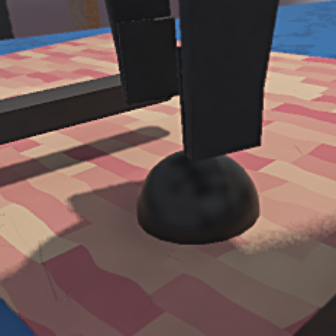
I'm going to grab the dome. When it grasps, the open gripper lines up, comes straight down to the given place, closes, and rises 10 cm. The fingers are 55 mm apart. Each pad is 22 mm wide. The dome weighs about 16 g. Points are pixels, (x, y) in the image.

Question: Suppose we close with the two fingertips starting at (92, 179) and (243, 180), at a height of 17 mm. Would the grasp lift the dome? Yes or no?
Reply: No
